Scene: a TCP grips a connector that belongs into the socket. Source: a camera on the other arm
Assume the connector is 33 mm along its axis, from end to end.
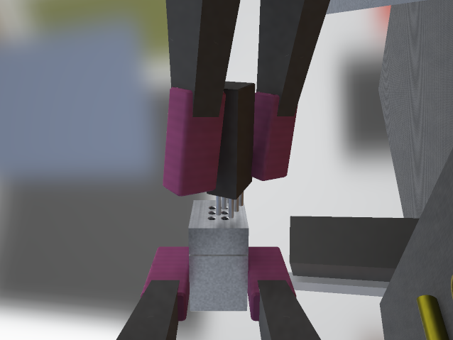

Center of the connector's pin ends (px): (230, 209)
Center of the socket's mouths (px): (218, 212)
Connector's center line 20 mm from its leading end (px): (230, 137)
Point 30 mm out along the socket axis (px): (218, 103)
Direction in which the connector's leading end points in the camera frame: [0.00, 0.95, 0.31]
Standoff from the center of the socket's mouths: 2.1 mm
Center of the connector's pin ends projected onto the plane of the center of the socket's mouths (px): (229, 216)
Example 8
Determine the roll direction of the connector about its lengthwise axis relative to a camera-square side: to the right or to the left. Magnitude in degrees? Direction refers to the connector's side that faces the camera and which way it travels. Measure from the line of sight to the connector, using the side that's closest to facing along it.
22° left
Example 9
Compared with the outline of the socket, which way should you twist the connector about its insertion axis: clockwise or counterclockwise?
Twist it counterclockwise.
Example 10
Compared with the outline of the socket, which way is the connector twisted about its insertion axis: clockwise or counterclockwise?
It's twisted clockwise.
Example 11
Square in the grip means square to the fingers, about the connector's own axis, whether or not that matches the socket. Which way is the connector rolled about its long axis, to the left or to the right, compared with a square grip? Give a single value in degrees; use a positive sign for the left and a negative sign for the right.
-26
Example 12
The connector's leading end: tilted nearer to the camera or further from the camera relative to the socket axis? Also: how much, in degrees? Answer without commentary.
6° further
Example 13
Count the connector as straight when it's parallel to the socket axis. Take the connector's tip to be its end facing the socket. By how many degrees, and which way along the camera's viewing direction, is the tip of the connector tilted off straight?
6° away from the camera
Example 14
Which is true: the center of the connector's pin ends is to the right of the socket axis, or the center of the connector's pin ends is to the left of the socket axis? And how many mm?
3.1 mm right
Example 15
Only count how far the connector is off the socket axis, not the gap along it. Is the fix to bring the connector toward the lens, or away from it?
Away from the lens, 2.5 mm.
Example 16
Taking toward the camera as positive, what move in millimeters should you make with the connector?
-2.5 mm
